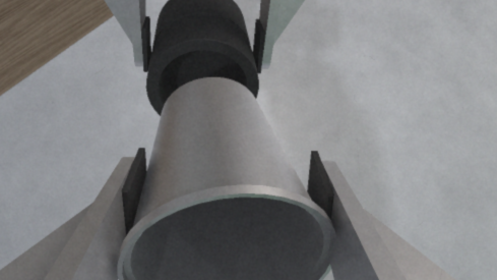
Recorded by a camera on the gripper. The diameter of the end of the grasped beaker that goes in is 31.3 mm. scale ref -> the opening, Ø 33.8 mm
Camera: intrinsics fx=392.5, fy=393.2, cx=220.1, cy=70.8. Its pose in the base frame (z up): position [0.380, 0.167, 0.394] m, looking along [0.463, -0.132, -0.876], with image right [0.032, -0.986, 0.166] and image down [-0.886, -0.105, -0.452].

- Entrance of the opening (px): (203, 89)
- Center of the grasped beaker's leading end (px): (210, 117)
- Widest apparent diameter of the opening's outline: 89 px
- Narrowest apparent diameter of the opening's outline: 73 px
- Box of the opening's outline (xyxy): [158, 50, 247, 123]
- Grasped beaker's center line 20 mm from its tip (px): (216, 164)
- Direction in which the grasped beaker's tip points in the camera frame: [-0.11, -0.54, 0.83]
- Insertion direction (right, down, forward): [-0.06, -0.54, 0.84]
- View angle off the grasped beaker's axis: 40°
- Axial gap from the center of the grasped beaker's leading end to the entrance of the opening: 23.5 mm
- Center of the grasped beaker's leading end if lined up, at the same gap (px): (204, 130)
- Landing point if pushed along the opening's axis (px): (208, 77)
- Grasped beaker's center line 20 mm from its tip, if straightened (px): (213, 164)
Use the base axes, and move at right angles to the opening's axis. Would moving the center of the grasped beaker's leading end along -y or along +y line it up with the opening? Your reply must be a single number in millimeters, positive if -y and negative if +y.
-1.2
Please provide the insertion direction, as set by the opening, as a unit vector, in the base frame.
[0.86, 0.00, -0.50]
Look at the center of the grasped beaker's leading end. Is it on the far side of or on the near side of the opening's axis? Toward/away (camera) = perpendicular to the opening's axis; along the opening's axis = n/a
Near side
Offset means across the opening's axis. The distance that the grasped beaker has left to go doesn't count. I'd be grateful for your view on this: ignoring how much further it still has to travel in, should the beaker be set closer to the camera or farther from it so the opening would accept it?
farther
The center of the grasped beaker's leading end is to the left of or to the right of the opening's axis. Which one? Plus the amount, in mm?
2.2 mm right
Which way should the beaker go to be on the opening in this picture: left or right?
left
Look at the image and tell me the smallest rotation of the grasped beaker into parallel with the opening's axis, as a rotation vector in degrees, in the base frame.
[-1, 0, -3]
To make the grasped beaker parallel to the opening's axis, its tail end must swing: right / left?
Left
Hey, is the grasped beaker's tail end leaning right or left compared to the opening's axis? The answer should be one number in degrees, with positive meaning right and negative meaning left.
3
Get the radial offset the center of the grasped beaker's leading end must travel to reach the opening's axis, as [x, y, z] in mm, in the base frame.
[-2.8, 1.2, -4.8]
